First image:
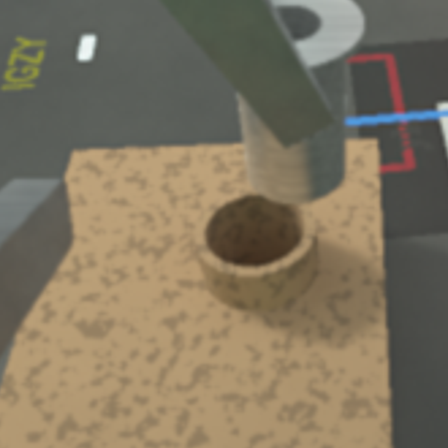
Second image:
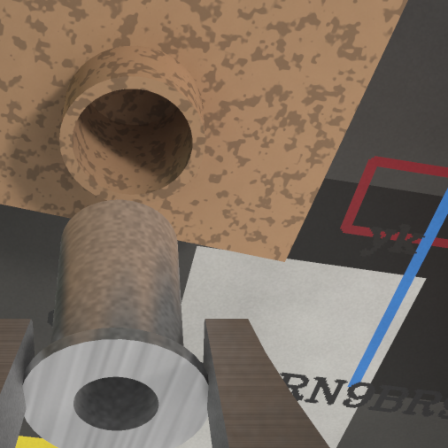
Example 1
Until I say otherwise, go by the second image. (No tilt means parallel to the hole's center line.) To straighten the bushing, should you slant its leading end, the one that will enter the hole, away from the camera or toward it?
away
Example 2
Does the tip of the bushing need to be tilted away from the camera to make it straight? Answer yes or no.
yes
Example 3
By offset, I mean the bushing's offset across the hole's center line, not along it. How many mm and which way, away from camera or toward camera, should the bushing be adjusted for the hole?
10 mm toward the camera.
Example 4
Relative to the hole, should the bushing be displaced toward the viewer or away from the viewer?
Toward the viewer
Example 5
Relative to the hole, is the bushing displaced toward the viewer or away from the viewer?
Away from the viewer
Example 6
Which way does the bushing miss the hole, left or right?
left
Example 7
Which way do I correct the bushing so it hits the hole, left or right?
right
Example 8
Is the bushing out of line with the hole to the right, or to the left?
left
